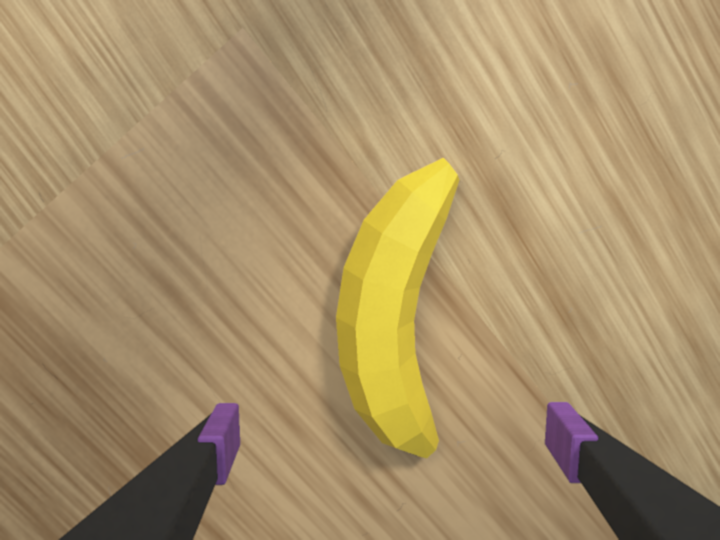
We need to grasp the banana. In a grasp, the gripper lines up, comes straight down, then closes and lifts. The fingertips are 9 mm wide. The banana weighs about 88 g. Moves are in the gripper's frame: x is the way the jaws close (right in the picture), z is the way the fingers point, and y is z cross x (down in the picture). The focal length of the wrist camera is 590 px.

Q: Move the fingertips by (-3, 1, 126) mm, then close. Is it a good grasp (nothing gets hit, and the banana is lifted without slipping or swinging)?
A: Yes.

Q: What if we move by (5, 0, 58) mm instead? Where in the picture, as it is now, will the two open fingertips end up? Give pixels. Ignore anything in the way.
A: (284, 349) and (506, 349)

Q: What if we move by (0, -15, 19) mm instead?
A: (251, 344) and (526, 343)

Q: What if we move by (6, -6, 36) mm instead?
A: (279, 353) and (529, 352)

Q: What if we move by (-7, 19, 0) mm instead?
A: (215, 491) and (513, 489)

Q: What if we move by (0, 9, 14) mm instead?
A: (250, 432) and (527, 431)

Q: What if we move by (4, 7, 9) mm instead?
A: (260, 432) and (545, 431)

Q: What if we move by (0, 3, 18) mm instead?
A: (252, 407) and (524, 406)

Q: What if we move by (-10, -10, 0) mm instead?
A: (200, 389) and (509, 388)
